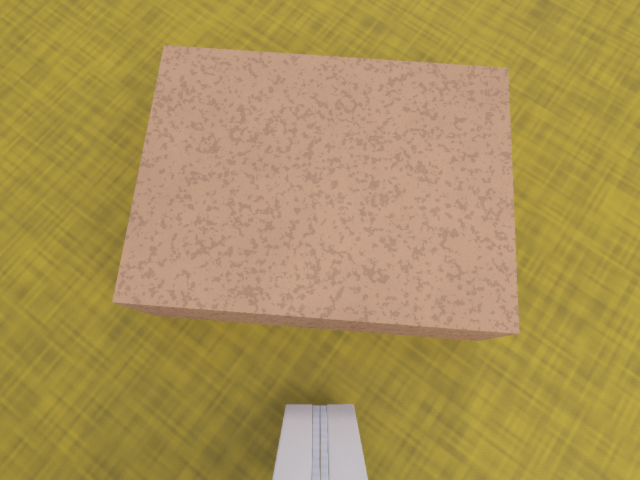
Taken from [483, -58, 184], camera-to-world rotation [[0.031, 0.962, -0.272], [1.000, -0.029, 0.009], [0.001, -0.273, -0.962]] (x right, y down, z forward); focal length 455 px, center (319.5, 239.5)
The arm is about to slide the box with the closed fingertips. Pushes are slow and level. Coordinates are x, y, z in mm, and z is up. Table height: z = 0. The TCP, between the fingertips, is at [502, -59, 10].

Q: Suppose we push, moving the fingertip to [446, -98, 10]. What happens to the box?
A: It slides, and turns clockwise by about 20° (seen from above).

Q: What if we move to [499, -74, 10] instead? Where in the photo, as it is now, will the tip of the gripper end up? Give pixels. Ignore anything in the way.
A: [276, 416]

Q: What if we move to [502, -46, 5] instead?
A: [354, 419]

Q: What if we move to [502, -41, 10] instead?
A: [369, 420]
